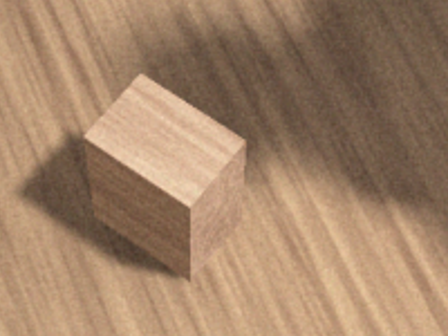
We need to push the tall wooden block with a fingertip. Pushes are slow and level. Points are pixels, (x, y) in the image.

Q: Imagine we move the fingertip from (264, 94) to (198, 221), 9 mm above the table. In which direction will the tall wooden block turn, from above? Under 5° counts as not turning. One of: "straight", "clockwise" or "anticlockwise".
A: clockwise

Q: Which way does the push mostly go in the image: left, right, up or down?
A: down
